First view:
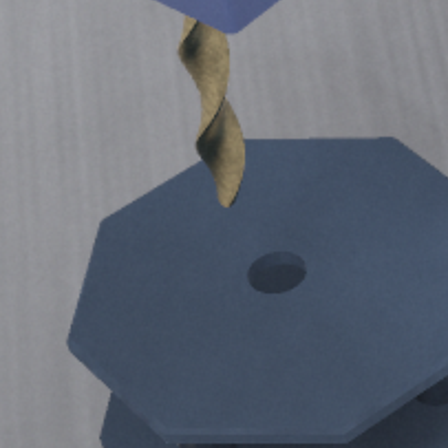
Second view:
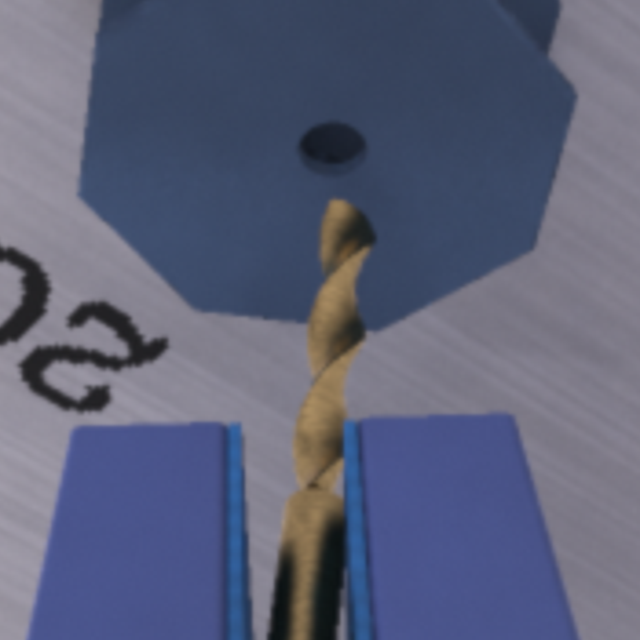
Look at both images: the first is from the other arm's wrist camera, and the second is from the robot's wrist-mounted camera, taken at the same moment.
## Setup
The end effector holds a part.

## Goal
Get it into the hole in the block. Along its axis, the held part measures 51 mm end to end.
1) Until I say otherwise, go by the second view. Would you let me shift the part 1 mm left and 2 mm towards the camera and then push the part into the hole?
Not yet. That move goes the wrong way. Tilt the part's tail end 5° right, pivoting on its leading end. Shift the part 1 mm left and 2 mm away from the camera. Then push it straight in.
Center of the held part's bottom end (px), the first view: [227, 190]
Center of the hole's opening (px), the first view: [277, 272]
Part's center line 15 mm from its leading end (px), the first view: [204, 56]
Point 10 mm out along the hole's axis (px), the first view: [256, 187]
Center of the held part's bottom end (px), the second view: [350, 216]
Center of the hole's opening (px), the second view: [332, 149]
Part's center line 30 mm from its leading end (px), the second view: [315, 527]
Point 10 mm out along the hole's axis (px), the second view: [334, 232]
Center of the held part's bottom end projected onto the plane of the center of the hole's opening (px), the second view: [348, 127]
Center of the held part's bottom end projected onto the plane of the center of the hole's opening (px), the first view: [250, 281]
